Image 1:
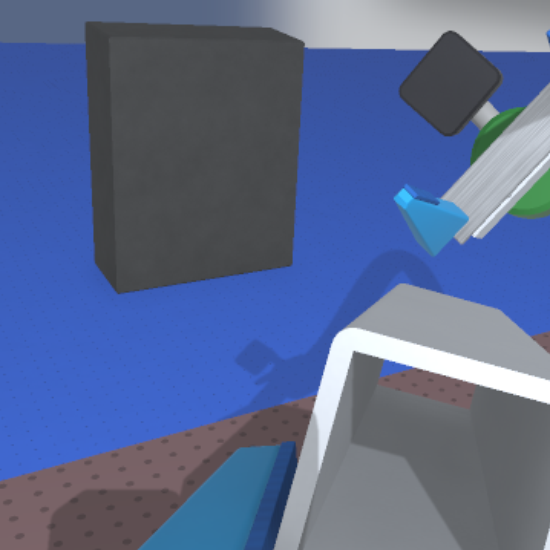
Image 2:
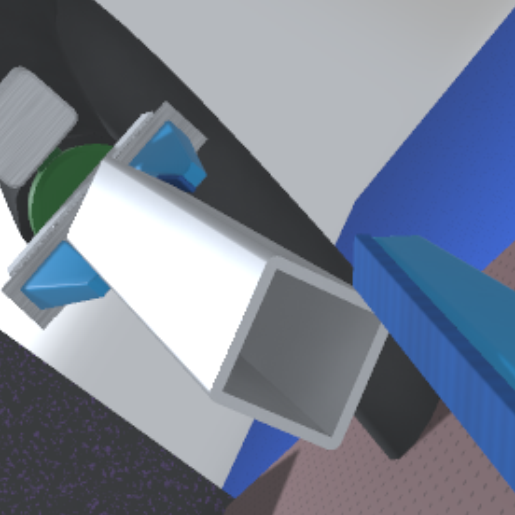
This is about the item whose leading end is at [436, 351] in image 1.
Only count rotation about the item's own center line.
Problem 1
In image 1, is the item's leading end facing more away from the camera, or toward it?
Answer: Away
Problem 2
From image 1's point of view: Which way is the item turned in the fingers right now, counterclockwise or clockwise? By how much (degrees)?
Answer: Clockwise, 18 degrees
